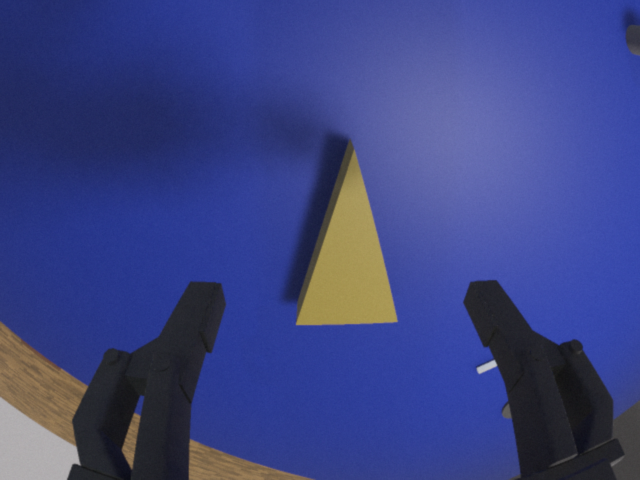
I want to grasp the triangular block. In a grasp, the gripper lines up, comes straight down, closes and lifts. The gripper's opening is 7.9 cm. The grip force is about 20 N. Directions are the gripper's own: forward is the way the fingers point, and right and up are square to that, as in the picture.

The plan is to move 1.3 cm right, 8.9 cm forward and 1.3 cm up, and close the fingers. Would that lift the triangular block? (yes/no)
yes

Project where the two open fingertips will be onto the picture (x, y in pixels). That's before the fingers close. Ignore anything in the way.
(285, 162) and (430, 166)

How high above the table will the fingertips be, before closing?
1.4 cm

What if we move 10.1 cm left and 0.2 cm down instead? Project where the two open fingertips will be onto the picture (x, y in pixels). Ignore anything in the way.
(21, 282) and (165, 295)

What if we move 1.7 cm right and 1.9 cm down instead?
(279, 334) and (489, 326)

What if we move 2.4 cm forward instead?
(238, 252) and (444, 252)

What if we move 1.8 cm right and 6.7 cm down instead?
(291, 402) and (456, 393)

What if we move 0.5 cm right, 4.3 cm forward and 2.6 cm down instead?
(265, 274) and (430, 273)

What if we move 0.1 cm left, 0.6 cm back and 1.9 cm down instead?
(229, 346) and (454, 343)

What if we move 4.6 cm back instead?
(185, 424) and (520, 410)

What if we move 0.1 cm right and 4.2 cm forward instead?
(250, 227) and (433, 228)
